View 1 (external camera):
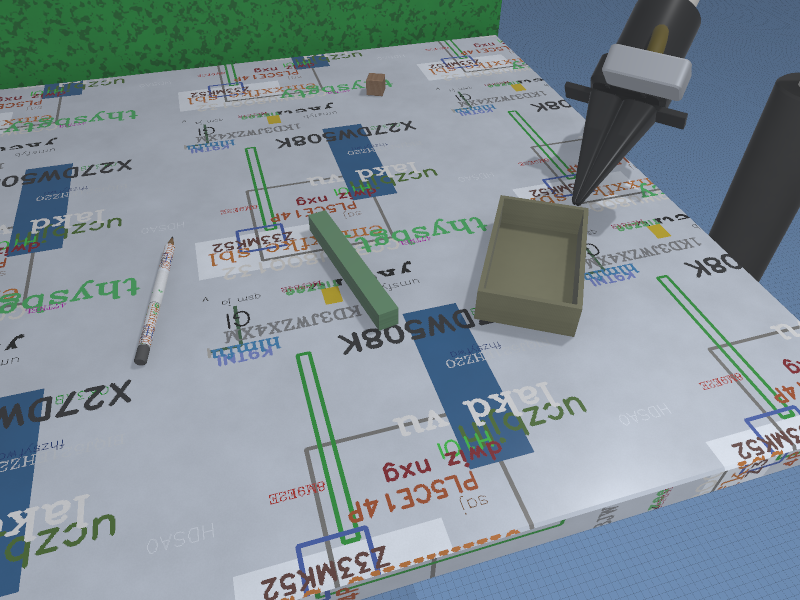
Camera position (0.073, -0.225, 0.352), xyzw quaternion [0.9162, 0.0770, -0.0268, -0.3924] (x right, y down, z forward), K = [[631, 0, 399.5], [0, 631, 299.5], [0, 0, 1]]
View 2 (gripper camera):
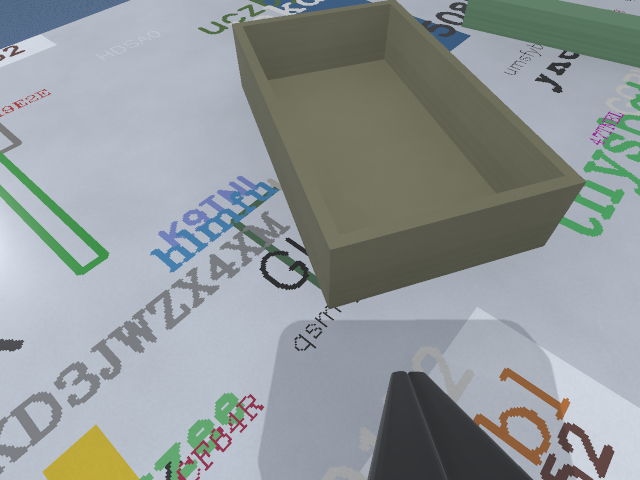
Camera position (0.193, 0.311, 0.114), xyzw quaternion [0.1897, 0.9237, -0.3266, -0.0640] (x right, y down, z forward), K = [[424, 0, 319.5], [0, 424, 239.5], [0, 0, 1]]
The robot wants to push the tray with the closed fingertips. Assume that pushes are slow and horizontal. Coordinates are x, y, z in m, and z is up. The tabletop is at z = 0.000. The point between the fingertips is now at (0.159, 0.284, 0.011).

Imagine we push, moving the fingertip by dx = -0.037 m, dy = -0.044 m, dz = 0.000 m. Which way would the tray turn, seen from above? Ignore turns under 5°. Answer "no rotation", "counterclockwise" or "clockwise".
counterclockwise

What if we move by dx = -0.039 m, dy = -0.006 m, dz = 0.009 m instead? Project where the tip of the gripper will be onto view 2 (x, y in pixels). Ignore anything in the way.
(533, 290)

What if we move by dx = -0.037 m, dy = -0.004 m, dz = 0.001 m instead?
(519, 313)

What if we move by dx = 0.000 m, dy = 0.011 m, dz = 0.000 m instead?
(432, 428)
